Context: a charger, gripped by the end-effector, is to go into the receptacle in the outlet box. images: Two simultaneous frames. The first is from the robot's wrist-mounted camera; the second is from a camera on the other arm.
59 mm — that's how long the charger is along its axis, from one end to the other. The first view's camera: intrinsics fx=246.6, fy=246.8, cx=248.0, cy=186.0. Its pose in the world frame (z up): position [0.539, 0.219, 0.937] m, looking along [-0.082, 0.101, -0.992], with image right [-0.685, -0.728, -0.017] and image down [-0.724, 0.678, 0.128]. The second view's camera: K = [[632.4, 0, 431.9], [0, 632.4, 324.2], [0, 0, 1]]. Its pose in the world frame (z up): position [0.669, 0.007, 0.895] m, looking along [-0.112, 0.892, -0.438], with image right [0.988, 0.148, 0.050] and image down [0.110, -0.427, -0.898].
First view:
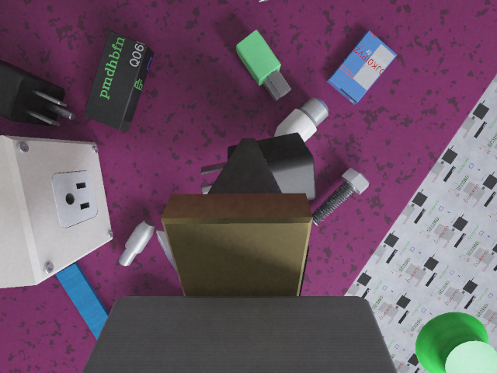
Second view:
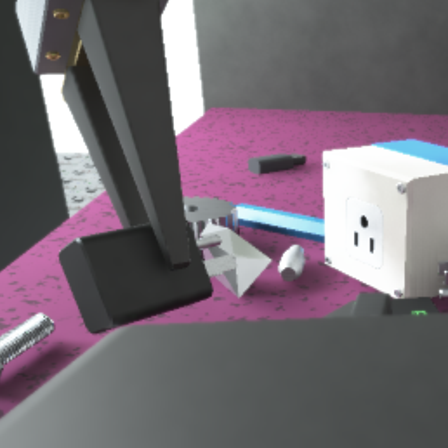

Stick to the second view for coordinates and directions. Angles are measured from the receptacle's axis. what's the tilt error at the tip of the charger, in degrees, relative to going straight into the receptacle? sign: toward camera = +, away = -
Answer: -5°

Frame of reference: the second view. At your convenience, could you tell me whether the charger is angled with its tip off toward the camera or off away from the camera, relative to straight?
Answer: Away

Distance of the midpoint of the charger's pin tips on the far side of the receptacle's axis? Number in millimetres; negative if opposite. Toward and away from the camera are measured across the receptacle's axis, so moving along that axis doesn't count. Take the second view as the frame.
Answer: -2

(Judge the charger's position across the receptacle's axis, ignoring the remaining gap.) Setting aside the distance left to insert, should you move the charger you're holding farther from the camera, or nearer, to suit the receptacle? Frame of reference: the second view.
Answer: Farther

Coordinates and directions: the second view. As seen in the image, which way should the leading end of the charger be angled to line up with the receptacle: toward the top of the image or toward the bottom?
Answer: bottom

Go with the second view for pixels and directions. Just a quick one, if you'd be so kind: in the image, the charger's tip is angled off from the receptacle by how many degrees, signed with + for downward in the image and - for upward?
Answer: -2°

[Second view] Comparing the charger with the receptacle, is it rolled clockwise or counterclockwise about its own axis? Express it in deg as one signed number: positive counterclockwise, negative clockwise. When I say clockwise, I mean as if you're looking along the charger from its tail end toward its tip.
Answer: 28
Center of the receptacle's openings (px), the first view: [77, 197]
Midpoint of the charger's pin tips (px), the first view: [203, 185]
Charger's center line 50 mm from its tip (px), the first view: [290, 167]
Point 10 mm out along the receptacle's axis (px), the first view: [93, 195]
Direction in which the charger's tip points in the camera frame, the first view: [-0.98, 0.20, 0.04]
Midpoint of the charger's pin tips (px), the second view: [223, 252]
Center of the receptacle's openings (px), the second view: [363, 233]
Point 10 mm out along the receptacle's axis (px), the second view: [348, 236]
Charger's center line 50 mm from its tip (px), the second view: [107, 282]
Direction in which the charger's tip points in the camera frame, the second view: [0.65, -0.30, 0.70]
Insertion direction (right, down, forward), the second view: [0.72, -0.27, 0.64]
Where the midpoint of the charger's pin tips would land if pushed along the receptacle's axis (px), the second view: [364, 222]
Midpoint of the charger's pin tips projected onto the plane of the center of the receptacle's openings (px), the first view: [70, 198]
